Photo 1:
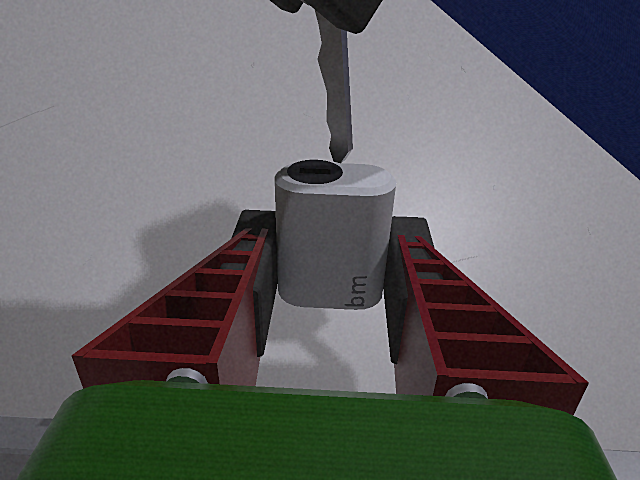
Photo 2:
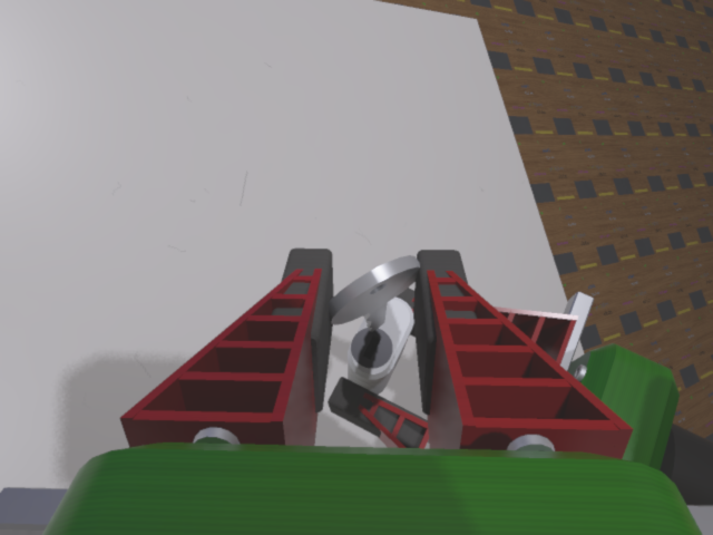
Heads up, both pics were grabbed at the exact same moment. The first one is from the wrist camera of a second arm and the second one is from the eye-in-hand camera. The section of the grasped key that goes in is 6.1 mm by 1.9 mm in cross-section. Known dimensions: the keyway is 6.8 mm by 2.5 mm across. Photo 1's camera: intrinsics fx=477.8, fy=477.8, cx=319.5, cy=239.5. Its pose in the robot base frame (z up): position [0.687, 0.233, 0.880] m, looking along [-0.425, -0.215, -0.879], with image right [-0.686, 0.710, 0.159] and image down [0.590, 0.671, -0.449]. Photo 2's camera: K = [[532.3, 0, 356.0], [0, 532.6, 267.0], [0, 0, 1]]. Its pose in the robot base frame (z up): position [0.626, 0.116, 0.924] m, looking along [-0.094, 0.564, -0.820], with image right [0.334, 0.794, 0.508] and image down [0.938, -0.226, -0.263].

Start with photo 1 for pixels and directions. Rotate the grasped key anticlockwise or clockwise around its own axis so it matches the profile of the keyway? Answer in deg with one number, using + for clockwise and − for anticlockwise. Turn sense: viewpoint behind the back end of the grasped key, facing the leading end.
-33

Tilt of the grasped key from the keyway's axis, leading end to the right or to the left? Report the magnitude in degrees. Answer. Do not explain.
6° right

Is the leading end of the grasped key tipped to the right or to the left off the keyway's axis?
Right

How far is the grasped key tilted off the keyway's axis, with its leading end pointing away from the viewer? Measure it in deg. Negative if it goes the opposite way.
0

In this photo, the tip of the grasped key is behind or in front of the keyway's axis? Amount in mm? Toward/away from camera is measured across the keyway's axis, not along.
2 mm behind

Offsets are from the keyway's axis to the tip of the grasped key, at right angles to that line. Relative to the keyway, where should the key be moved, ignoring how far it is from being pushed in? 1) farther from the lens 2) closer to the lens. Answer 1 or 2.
2

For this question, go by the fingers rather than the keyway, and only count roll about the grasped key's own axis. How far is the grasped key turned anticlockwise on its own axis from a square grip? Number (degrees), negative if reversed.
+31

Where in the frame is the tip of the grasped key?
[339, 160]

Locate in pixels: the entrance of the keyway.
[314, 171]

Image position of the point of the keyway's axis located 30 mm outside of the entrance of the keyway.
[317, 21]

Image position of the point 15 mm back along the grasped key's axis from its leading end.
[334, 92]

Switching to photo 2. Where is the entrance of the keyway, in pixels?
[371, 347]

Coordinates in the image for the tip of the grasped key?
[373, 327]

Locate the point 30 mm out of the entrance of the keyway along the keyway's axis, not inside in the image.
[377, 316]

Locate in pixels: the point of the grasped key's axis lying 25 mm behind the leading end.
[374, 308]

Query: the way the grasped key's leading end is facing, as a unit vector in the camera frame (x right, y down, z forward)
[0.03, 0.29, 0.96]

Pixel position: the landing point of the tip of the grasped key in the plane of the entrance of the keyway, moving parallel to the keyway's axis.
[373, 328]

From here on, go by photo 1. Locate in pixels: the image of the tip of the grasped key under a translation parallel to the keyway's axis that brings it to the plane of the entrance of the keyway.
[339, 168]
